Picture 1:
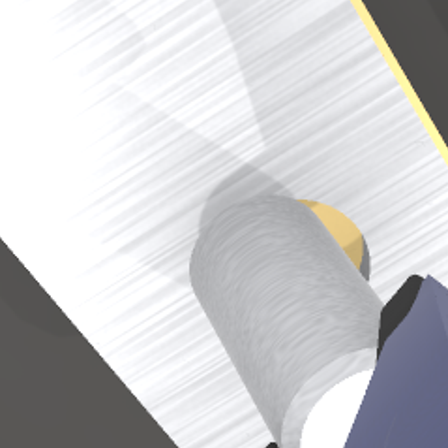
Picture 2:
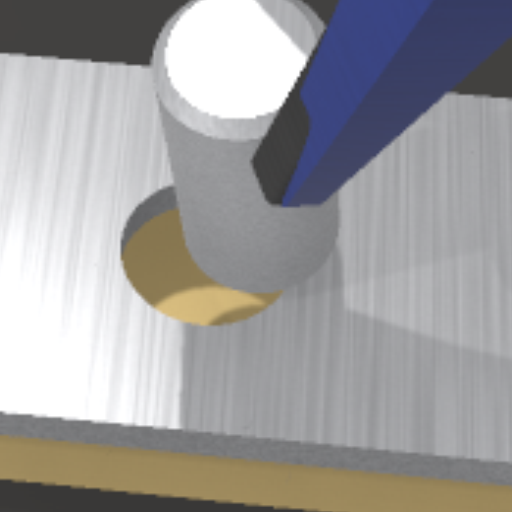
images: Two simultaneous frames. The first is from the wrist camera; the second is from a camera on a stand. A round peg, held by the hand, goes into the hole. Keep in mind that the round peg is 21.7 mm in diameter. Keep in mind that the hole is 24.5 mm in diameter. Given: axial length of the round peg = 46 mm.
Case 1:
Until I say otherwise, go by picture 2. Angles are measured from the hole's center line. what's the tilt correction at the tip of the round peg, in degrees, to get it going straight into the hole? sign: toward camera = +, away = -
+8.5°

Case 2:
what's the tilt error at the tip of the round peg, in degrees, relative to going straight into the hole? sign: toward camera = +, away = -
-8.5°

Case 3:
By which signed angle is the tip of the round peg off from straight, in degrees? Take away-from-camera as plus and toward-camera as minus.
+8.5°

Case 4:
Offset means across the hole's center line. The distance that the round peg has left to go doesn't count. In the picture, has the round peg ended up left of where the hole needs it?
No

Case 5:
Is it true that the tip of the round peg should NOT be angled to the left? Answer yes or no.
no

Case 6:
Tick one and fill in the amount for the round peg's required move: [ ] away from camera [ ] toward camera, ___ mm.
Toward camera, 2.9 mm

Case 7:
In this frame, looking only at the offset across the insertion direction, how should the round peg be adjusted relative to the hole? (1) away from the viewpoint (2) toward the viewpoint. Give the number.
2
